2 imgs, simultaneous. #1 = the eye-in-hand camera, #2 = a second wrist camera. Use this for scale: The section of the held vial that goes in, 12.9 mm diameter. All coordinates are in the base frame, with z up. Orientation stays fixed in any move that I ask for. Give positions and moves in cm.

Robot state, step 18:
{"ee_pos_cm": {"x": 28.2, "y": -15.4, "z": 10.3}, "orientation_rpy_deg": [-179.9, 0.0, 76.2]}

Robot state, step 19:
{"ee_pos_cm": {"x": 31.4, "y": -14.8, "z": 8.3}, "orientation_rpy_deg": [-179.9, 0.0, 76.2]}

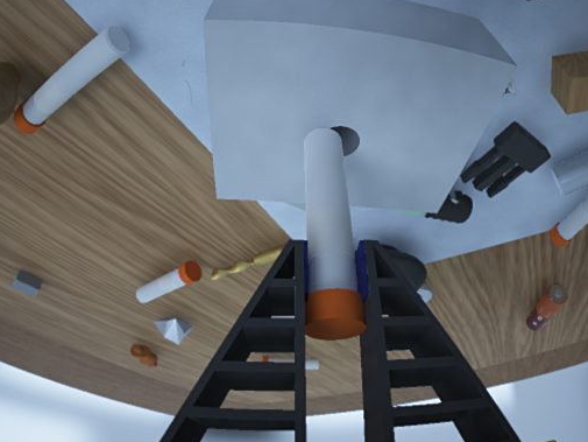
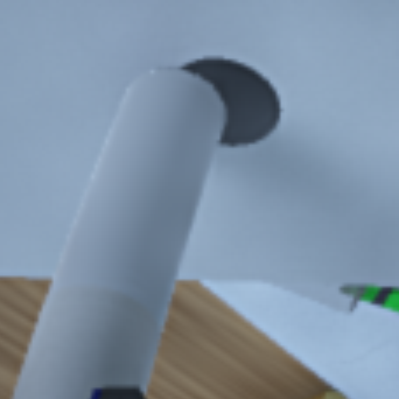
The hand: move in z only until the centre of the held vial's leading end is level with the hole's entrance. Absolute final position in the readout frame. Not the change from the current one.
{"x": 31.4, "y": -14.8, "z": 8.3}
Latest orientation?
[-179.9, 0.0, 76.2]
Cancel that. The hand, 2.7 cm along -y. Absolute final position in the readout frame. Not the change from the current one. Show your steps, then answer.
Now at {"x": 31.4, "y": -14.8, "z": 8.3}
Move by {"x": 0.0, "y": -2.7, "z": 0.0}
x: 31.4 + 0.0 = 31.4
y: -14.8 - 2.7 = -17.5
z: 8.3 + 0.0 = 8.3
Answer: {"x": 31.4, "y": -17.5, "z": 8.3}
